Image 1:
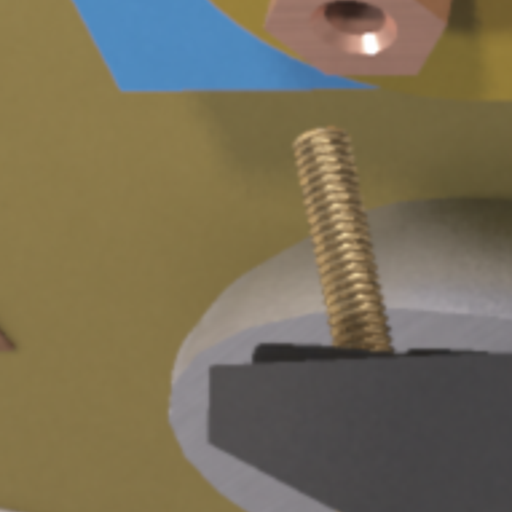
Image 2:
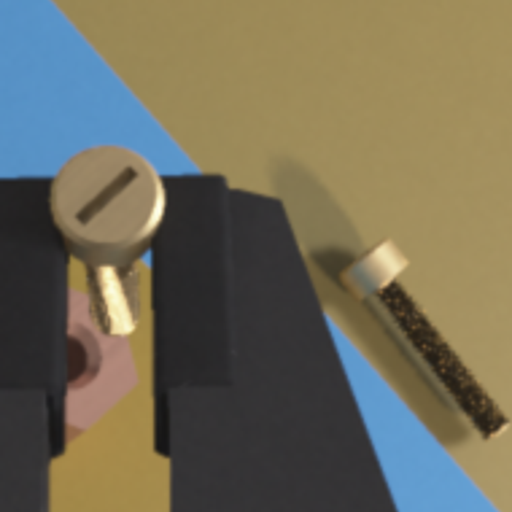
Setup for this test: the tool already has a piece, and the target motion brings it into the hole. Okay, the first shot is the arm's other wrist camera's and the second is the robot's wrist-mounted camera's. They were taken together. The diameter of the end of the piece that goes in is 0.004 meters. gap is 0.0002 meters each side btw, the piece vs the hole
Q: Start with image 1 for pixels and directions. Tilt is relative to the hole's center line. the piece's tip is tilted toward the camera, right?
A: yes

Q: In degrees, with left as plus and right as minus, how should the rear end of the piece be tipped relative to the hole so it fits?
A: +21°

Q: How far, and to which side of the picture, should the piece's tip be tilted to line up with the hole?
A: 21° to the right

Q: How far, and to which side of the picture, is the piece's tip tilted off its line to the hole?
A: 21° to the left
